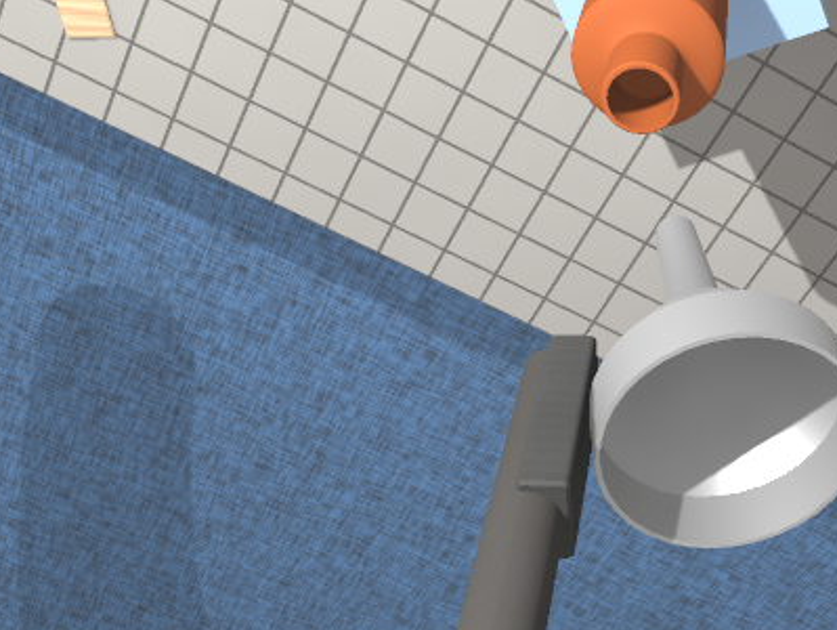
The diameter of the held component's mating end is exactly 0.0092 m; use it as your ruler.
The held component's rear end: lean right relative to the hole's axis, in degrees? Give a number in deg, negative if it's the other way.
11
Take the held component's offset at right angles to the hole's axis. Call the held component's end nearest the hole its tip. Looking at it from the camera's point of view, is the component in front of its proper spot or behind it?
front
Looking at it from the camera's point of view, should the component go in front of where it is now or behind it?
behind
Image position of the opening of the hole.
(640, 99)
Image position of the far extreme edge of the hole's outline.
(636, 129)
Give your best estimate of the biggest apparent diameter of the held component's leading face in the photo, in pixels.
41 px
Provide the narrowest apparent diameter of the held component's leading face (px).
34 px
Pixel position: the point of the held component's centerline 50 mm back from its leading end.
(724, 410)
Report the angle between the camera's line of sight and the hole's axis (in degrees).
26°
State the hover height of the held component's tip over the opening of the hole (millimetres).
63 mm
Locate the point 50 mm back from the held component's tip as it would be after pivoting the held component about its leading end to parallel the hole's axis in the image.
(656, 413)
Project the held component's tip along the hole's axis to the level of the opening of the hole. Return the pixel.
(690, 87)
